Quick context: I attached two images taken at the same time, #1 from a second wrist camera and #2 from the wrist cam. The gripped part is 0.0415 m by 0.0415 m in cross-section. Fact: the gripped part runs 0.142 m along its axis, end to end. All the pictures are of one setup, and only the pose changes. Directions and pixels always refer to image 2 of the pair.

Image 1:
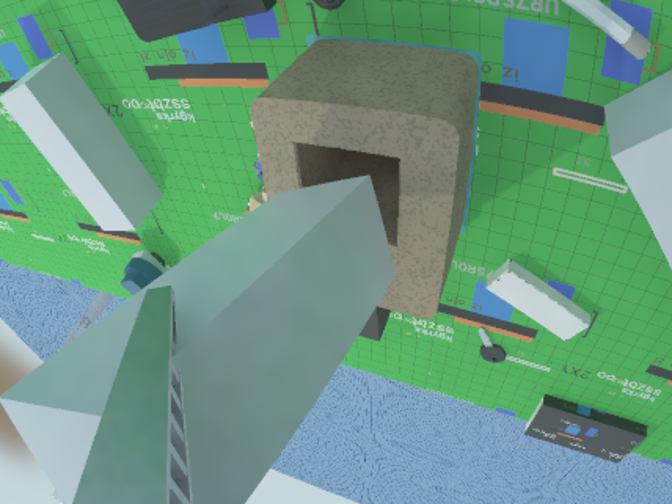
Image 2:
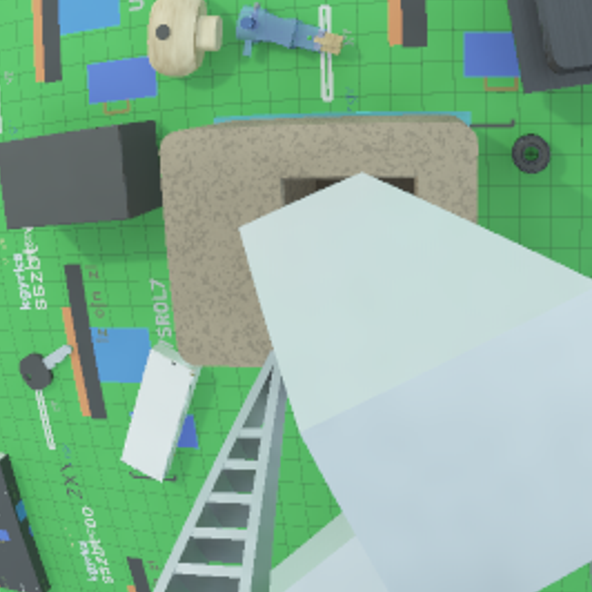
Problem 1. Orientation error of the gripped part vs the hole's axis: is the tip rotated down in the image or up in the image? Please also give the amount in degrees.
down, 1°
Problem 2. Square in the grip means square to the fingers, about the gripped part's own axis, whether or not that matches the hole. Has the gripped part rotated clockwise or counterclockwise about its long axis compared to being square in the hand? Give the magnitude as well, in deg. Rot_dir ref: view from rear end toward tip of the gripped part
counterclockwise, 21°
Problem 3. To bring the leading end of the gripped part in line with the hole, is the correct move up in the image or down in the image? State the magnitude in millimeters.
up, 0.9 mm
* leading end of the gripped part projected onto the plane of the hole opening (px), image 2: (333, 246)
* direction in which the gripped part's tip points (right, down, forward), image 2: [-0.31, -0.27, 0.91]

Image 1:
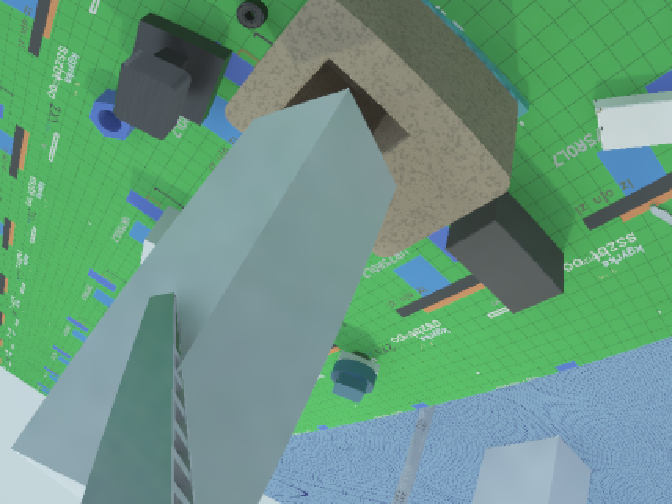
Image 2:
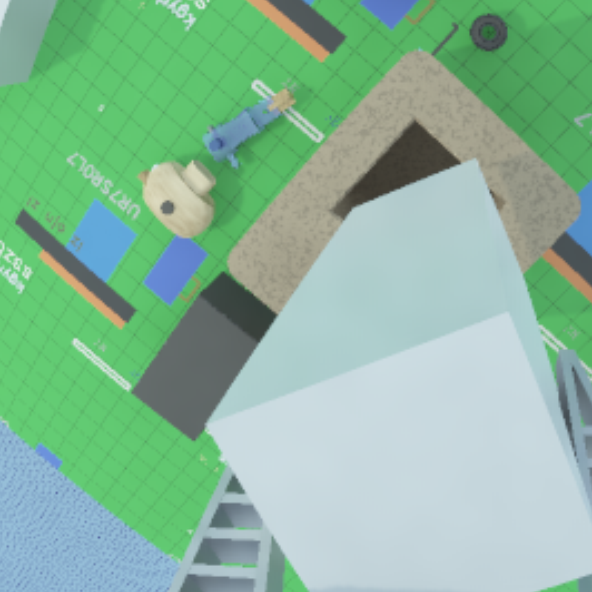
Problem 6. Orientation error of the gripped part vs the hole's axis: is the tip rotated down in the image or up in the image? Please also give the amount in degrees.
up, 2°
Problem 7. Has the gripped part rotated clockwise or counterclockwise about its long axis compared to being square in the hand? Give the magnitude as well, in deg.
counterclockwise, 22°
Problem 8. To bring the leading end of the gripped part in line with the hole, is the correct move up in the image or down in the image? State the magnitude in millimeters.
up, 6.5 mm
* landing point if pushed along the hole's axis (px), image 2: (438, 225)
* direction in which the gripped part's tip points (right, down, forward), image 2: [0.02, -0.32, 0.95]
